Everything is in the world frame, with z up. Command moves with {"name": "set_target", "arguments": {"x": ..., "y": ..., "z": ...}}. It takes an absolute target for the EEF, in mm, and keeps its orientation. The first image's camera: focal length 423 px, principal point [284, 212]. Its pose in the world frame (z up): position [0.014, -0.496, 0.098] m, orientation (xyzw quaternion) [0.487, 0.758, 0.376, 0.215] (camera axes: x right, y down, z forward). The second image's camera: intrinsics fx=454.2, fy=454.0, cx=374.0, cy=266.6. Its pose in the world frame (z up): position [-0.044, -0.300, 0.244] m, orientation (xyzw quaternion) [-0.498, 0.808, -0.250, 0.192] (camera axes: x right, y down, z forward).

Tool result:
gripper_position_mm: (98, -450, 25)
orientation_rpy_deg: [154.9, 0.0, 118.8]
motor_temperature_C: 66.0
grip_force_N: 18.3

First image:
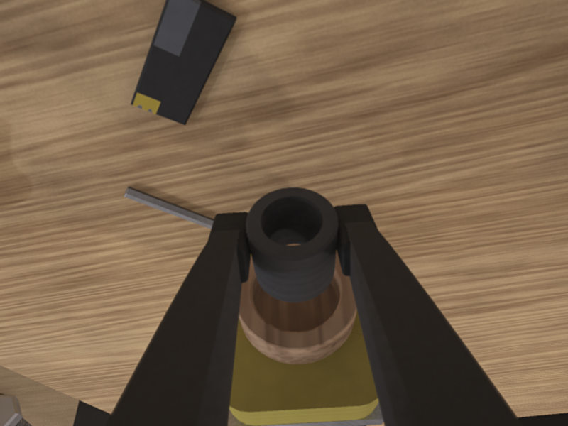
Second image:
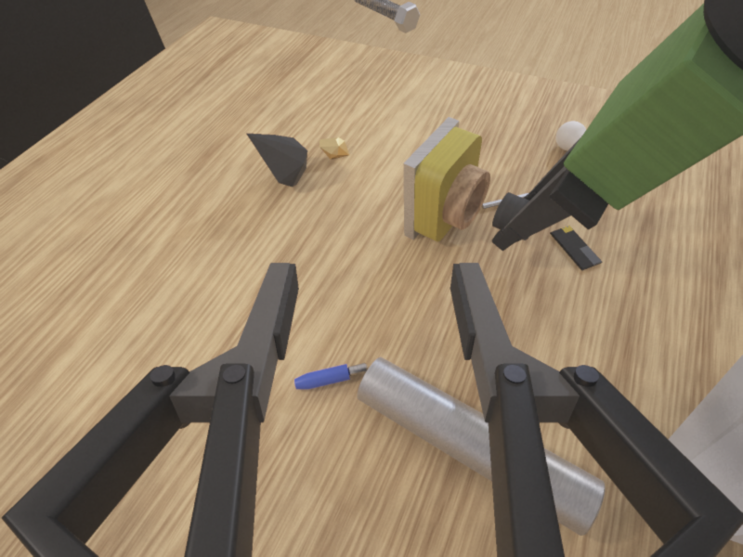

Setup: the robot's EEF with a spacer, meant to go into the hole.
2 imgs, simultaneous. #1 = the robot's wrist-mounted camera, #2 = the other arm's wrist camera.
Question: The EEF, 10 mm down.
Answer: {"name": "set_target", "arguments": {"x": 98, "y": -450, "z": 15}}
